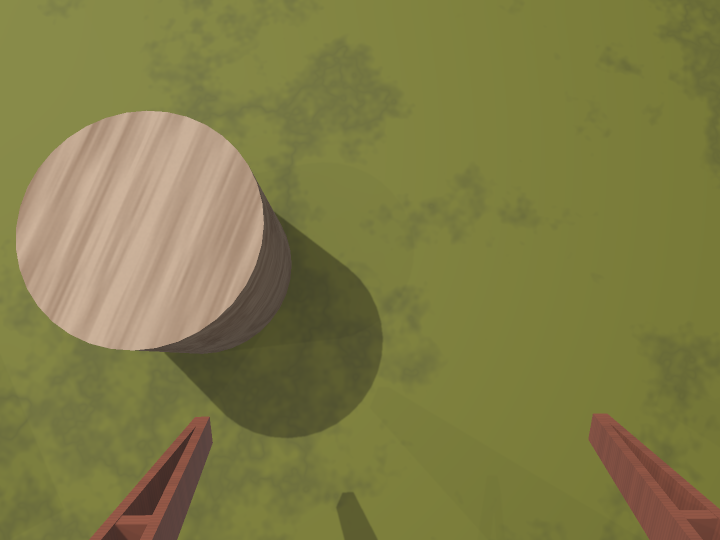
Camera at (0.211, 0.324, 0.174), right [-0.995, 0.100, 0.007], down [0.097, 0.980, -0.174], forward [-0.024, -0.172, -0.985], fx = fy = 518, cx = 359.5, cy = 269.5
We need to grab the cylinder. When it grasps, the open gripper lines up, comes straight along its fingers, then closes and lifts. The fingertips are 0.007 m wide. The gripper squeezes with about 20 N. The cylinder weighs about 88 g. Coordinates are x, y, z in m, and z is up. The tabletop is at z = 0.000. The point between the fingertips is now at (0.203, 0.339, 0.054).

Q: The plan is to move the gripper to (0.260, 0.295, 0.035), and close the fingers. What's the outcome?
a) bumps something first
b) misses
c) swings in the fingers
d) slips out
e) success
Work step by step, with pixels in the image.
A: Open fingertips: (11, 274) and (324, 272)
Their height above the table: 0.035 m
Way in: clear.
The fingers overlap it by 0.024 m from their tips.
Width at the pads: 0.057 m
Once gripped, the pads press on it about 15° from head-on.
Weight: about 88 g
Center of mass: (178, 249)
The pads can hold that.
Answer: e
